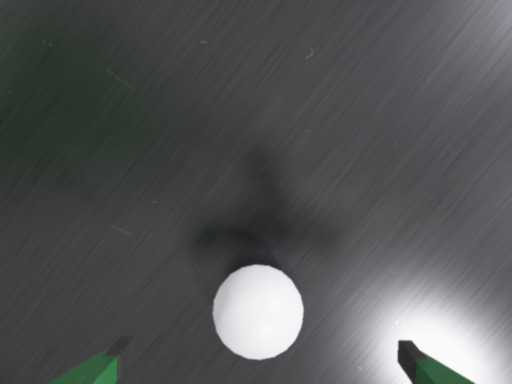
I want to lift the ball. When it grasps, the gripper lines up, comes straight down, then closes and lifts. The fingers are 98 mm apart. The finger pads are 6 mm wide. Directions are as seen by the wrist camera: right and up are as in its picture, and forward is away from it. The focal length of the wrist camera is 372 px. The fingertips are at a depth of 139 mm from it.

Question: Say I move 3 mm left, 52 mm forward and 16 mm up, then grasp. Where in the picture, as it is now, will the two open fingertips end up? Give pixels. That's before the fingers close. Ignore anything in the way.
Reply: (161, 273) and (351, 275)

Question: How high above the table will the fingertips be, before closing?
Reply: 26 mm

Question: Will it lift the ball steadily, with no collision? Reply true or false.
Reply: false
